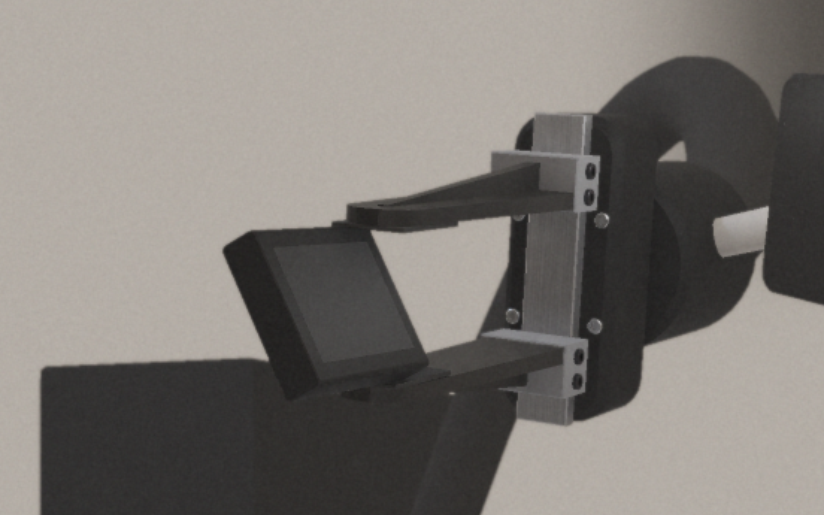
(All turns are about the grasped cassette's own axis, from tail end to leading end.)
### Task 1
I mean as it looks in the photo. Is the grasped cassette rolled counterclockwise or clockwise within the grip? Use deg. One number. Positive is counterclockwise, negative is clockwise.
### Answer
+32
